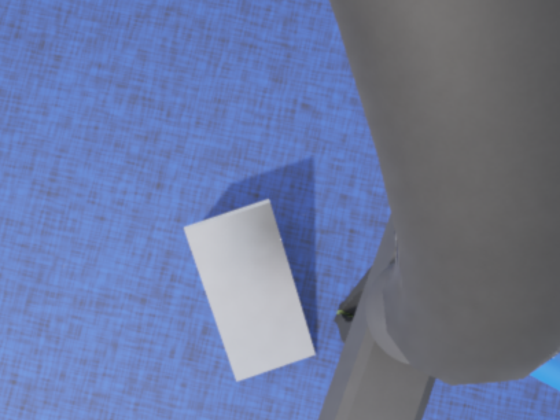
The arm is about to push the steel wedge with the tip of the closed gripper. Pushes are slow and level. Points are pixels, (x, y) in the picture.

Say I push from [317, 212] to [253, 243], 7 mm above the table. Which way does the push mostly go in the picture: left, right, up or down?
left

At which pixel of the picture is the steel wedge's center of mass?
[244, 272]

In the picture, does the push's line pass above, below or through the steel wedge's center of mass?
Above it

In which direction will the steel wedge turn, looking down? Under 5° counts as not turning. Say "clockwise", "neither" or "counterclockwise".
counterclockwise
